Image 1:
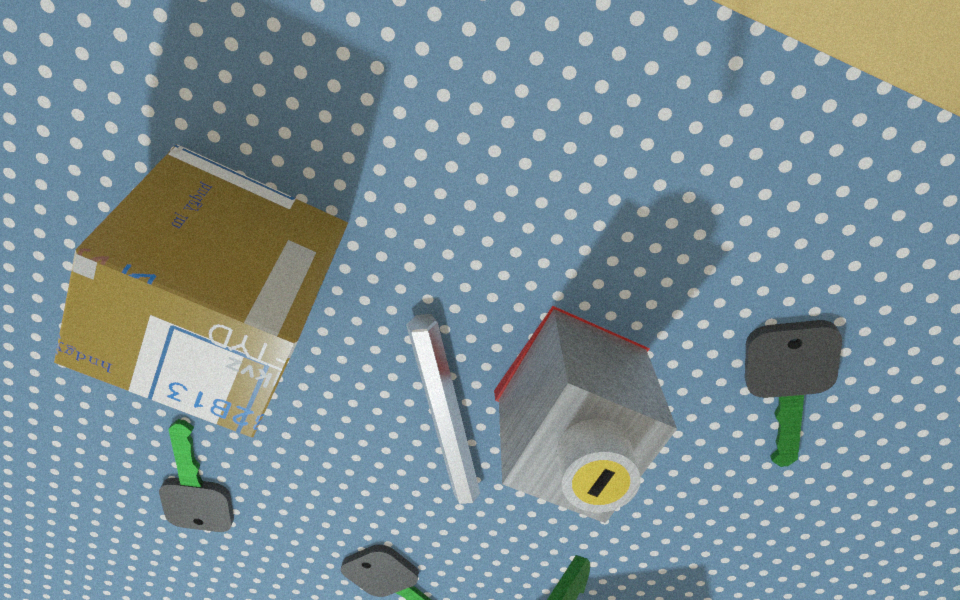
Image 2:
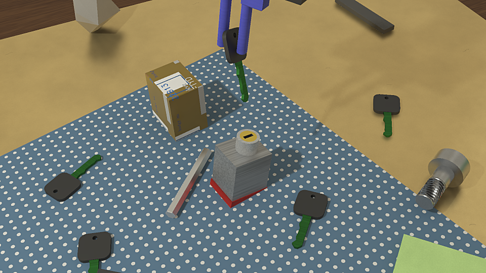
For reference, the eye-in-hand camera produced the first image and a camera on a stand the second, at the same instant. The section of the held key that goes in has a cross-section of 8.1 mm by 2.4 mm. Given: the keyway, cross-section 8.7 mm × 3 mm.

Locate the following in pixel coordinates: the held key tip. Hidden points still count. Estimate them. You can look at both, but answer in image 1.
(584, 566)
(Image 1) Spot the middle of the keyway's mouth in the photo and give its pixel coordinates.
(601, 482)
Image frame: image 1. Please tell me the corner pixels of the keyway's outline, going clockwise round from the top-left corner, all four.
(604, 468), (615, 472), (597, 497), (586, 493)
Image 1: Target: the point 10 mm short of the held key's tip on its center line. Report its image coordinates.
(568, 593)
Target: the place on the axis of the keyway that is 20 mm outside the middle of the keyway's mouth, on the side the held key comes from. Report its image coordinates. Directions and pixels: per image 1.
(614, 545)
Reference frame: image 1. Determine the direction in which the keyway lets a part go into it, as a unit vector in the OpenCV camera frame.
[0.00, -0.47, 0.88]
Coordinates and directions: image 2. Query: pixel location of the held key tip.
(245, 101)
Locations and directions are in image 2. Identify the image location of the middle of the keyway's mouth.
(248, 136)
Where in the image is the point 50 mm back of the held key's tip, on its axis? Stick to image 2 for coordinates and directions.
(233, 38)
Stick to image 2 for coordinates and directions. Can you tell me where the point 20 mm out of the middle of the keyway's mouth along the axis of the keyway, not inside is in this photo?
(250, 116)
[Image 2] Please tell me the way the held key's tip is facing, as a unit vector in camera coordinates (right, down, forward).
[0.19, 0.95, 0.24]
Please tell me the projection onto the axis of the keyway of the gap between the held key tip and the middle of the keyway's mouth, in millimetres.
29.0 mm
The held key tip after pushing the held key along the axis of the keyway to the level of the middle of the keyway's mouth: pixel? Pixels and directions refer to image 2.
(242, 130)
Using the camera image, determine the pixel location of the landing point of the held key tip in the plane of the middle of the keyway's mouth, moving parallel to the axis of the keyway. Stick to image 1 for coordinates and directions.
(569, 471)
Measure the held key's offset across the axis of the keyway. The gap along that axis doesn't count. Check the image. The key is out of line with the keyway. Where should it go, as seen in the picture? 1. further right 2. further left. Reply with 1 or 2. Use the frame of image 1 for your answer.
1
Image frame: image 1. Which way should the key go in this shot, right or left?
It should go right.
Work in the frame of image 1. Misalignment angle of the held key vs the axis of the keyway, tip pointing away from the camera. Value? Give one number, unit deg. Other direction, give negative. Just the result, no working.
20
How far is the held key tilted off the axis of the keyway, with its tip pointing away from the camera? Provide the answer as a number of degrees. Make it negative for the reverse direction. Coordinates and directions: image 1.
20
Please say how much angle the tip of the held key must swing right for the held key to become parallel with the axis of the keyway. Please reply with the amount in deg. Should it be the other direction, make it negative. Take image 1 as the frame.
-23
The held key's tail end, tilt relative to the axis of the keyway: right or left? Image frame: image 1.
left
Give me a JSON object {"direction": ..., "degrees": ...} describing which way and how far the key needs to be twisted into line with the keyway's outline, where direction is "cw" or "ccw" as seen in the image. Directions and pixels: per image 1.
{"direction": "cw", "degrees": 26}
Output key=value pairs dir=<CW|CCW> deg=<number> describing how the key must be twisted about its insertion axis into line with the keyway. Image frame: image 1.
dir=CW deg=26
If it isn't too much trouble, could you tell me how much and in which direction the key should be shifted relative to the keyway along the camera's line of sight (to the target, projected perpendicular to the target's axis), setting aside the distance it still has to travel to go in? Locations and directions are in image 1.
5.1 mm away from the camera
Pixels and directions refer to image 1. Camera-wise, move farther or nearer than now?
Farther
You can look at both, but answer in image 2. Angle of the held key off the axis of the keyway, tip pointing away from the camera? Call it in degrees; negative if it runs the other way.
-24
